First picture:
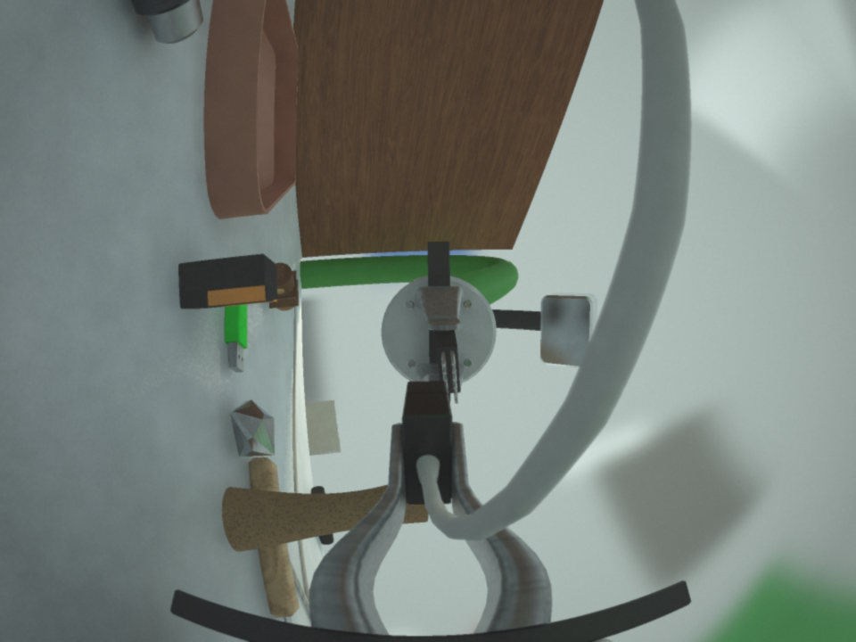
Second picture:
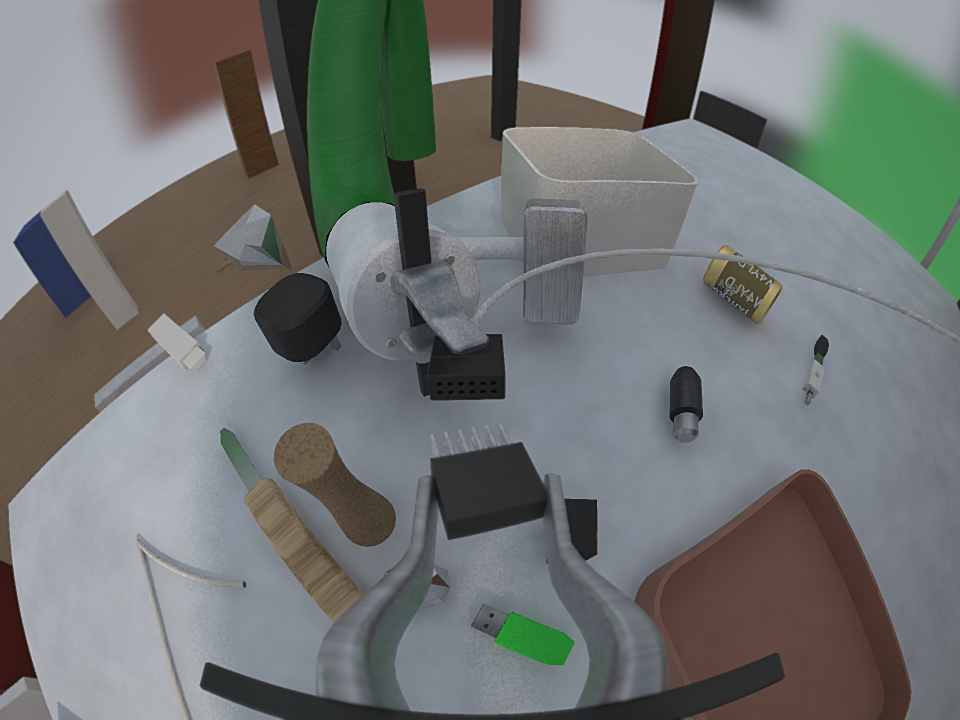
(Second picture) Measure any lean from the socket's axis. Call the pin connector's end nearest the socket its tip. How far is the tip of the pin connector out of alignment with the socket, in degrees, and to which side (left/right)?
17 degrees, left
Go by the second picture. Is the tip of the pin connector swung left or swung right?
It's swung left.
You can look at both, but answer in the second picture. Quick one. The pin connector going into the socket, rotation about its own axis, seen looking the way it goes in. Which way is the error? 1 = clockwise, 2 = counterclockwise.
1
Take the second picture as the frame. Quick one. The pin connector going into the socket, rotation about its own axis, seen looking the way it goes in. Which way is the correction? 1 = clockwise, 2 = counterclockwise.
2
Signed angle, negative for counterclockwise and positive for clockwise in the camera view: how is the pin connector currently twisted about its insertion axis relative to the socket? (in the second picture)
5°
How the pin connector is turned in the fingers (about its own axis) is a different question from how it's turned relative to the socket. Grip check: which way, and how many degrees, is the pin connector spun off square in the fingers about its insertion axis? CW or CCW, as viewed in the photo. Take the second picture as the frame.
CW 5°
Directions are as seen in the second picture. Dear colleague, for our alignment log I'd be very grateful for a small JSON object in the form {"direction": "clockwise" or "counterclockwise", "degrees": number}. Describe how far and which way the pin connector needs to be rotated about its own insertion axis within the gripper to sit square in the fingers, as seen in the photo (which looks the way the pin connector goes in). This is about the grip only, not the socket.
{"direction": "counterclockwise", "degrees": 5}
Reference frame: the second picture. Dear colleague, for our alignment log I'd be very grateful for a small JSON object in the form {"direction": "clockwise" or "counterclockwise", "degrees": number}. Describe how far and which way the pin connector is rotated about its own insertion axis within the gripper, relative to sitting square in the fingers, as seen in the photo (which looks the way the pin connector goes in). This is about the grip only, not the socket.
{"direction": "clockwise", "degrees": 5}
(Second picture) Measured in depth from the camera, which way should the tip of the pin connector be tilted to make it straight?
Toward the camera
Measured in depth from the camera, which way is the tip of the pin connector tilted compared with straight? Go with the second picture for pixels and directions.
Away from the camera
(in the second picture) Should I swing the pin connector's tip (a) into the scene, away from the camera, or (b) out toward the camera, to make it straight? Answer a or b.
b
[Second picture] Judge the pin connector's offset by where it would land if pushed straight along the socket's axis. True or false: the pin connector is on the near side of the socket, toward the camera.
True
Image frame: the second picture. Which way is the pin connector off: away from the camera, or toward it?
toward
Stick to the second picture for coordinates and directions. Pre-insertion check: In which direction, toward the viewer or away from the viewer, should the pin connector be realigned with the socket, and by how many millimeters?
Away from the viewer, 8.9 mm
